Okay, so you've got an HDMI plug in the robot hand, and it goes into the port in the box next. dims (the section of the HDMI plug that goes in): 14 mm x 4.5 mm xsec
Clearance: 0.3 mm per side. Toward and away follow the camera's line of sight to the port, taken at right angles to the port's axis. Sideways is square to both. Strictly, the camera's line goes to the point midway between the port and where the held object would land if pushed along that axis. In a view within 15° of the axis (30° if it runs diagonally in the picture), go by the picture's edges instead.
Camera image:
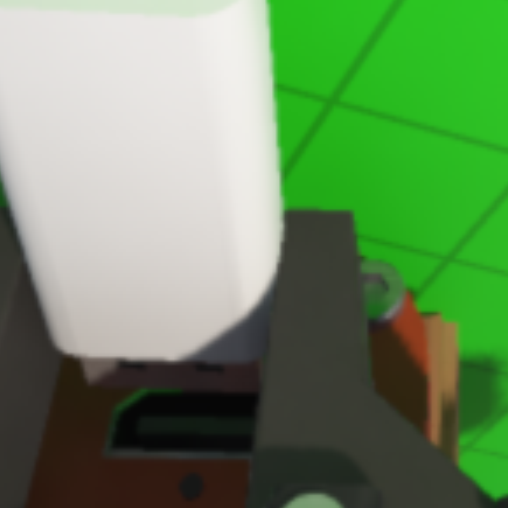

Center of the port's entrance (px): [202, 421]
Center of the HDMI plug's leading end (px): [180, 364]
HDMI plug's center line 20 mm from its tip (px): [156, 234]
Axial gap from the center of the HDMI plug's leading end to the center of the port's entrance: 5.9 mm
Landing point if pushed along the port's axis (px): [189, 396]
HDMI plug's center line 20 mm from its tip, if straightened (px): [142, 236]

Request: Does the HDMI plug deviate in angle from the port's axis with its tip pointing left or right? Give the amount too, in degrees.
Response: 3° left

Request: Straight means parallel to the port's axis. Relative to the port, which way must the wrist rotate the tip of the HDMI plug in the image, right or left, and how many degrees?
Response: Right, 3 degrees

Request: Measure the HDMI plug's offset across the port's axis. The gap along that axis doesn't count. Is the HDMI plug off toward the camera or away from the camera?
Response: away from the camera

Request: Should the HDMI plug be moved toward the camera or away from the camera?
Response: toward the camera
